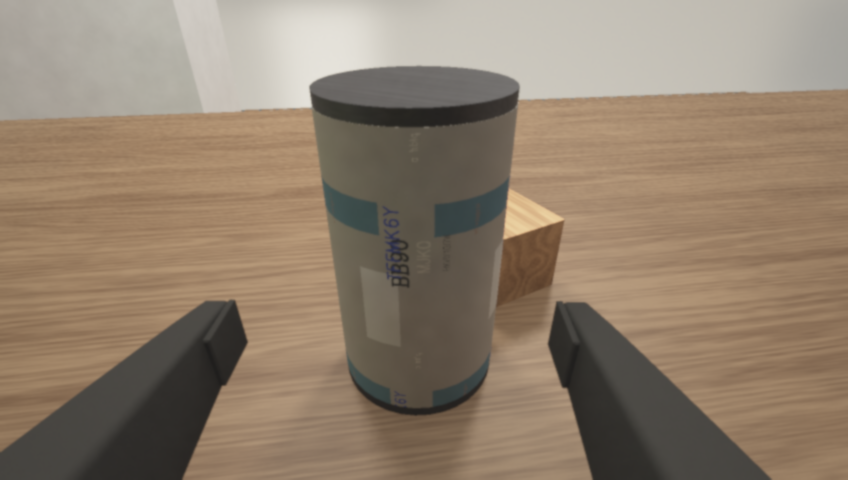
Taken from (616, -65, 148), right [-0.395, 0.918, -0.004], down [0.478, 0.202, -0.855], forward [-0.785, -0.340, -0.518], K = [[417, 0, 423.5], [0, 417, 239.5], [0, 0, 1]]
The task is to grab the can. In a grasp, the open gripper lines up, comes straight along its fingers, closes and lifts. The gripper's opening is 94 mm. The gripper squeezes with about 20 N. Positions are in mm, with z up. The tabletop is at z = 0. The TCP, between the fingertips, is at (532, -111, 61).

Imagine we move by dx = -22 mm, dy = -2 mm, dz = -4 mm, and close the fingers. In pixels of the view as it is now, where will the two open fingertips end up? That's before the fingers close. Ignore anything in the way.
(286, 288) and (554, 289)

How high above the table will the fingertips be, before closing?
57 mm

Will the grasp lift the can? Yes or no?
No

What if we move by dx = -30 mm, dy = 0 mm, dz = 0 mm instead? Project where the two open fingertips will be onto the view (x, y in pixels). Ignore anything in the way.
(303, 268) and (564, 269)

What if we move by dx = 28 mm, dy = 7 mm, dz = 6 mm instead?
(170, 383) and (564, 386)

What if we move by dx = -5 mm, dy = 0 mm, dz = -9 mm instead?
(261, 331) and (549, 333)

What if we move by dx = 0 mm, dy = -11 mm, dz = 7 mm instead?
(208, 294) and (516, 295)
